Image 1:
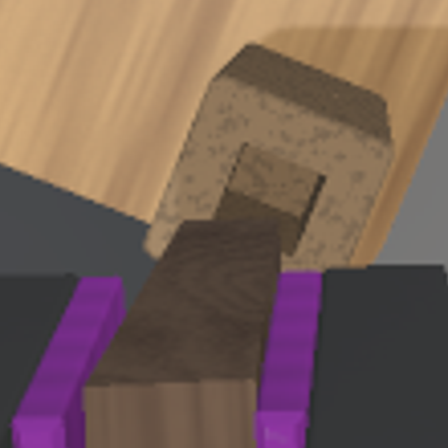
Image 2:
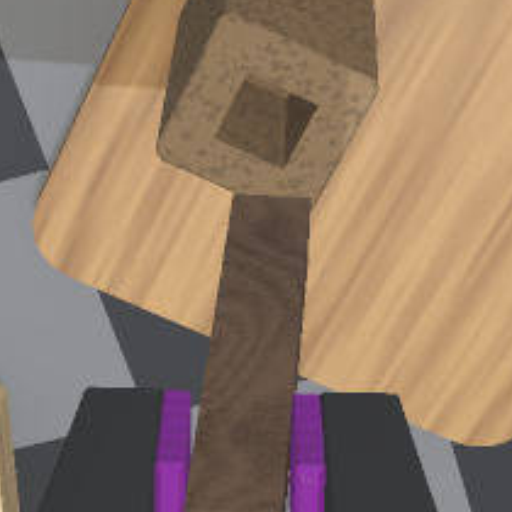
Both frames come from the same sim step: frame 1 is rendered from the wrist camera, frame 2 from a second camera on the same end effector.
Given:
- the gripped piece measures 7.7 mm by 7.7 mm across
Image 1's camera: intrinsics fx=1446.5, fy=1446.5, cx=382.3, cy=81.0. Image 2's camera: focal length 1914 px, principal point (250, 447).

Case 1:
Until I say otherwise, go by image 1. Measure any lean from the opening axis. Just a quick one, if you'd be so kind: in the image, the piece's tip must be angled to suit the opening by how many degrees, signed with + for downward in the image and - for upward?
-3.0°
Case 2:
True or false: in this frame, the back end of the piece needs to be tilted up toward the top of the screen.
False
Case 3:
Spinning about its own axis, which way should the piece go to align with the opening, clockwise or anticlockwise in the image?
It should go clockwise.
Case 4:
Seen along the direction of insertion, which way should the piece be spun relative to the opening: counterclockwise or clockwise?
It should be spun clockwise.
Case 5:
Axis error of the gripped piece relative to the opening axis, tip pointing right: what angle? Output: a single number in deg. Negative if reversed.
-1.9
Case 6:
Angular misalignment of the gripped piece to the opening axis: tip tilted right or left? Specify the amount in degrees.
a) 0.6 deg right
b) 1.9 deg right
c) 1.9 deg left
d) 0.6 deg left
c
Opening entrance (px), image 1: (268, 200)
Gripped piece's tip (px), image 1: (232, 267)
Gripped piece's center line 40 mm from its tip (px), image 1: (191, 406)
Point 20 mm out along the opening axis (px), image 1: (254, 244)
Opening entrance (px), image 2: (265, 121)
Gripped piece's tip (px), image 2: (270, 229)
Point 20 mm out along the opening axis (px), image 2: (260, 203)
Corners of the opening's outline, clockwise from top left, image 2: (247, 72), (318, 105), (283, 169), (213, 137)
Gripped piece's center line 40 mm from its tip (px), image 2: (241, 473)
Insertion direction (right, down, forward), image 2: [0.04, -0.56, 0.83]
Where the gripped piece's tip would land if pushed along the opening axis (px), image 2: (277, 119)
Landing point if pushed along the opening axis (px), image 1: (255, 204)
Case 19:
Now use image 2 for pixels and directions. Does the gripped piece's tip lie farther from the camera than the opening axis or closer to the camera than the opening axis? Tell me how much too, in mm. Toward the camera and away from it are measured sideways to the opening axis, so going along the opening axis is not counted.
0 mm
